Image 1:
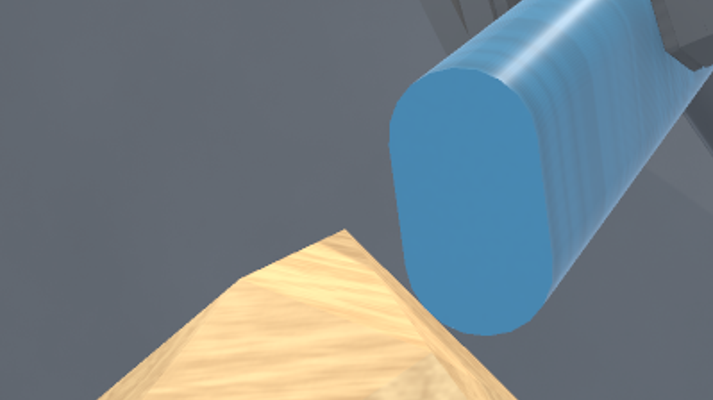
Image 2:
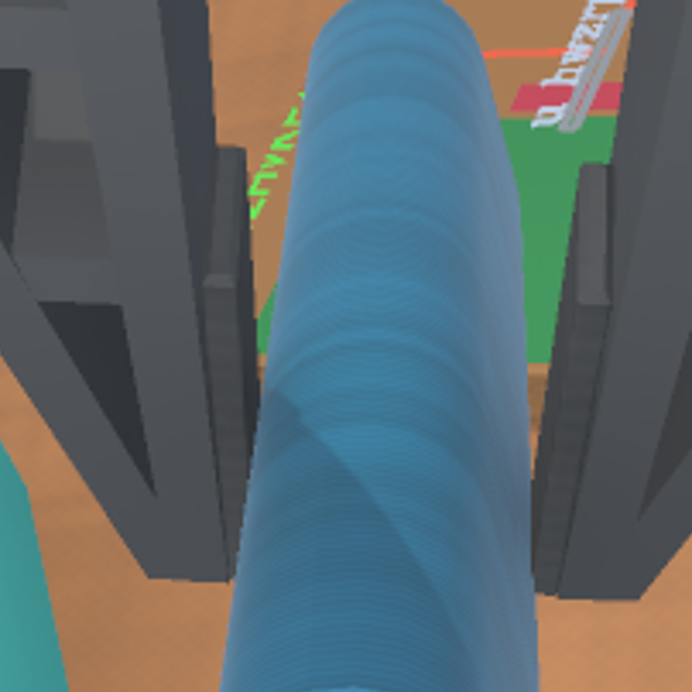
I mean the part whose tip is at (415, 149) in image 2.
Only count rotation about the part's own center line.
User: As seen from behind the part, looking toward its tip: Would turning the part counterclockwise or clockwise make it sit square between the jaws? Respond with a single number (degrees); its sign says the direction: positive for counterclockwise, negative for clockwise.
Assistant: -19

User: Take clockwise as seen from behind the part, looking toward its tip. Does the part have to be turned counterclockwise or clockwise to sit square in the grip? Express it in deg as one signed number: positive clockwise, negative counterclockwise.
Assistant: 19
